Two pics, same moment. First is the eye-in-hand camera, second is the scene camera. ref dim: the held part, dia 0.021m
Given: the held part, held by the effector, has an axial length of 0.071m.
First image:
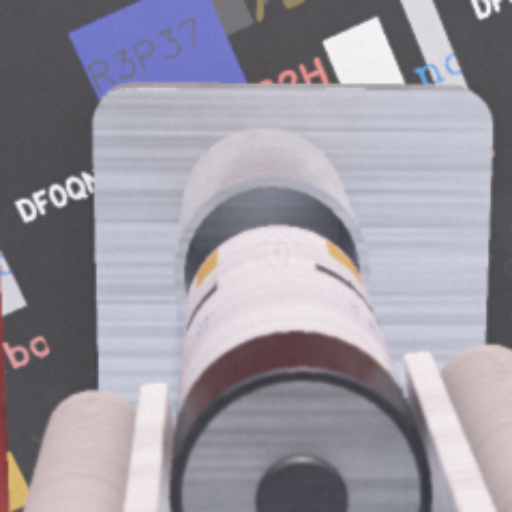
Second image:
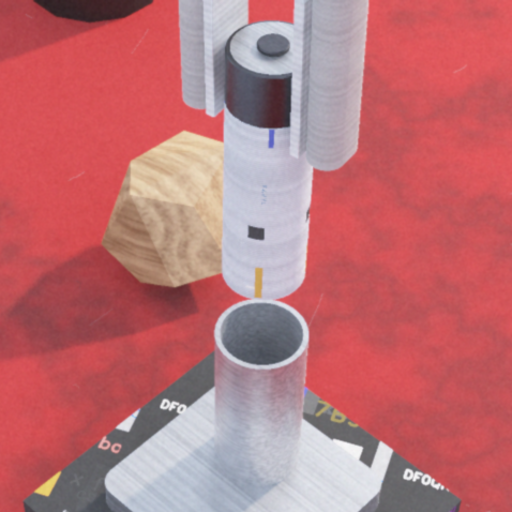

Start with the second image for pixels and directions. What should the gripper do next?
It's lined up and straight, so guide it straight in.
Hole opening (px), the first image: x=272, y=274
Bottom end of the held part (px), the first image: x=277, y=316
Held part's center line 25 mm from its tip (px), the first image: x=284, y=367
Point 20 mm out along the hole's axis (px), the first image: x=276, y=307
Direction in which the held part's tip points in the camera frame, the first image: [-0.05, -0.28, 0.96]
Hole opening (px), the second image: x=261, y=333
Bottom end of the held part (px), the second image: x=263, y=270
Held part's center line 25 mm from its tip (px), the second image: x=266, y=198
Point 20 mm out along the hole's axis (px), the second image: x=263, y=281
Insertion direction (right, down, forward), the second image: [0.00, 0.70, 0.71]
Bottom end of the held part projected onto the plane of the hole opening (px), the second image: x=261, y=333
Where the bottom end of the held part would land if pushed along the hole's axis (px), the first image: x=272, y=276
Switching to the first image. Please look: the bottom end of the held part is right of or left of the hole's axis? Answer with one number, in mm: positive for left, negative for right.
0
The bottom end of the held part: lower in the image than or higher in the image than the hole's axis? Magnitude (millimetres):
0 mm
